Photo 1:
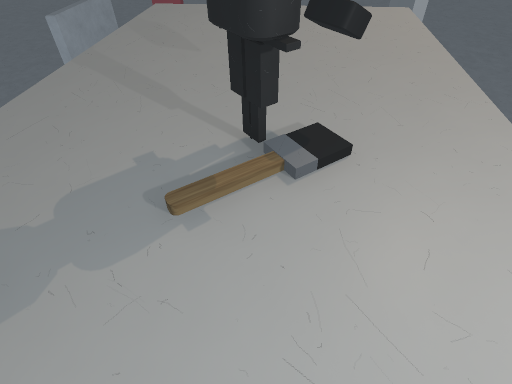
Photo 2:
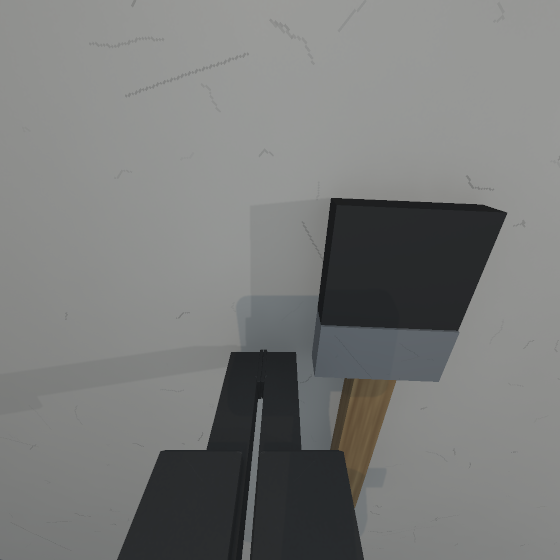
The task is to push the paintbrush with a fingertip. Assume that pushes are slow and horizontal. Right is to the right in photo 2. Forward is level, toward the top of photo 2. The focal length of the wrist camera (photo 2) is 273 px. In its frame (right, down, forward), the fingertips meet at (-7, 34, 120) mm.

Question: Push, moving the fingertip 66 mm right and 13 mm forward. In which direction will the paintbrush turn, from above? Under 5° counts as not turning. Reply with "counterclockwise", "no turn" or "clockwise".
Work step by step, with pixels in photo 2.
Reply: The push goes from (264, 357) to (423, 335).
In photo 2, it goes mostly right.
The center of mass is at (372, 366).
The push's line passes above the center of mass.
Pushing right, above the center of mass, turns it clockwise.
Answer: clockwise

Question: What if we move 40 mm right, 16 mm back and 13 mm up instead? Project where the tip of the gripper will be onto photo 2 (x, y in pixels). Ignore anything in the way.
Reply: (357, 409)

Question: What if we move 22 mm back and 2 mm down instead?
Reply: (265, 390)

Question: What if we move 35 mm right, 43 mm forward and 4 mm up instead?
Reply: (358, 273)
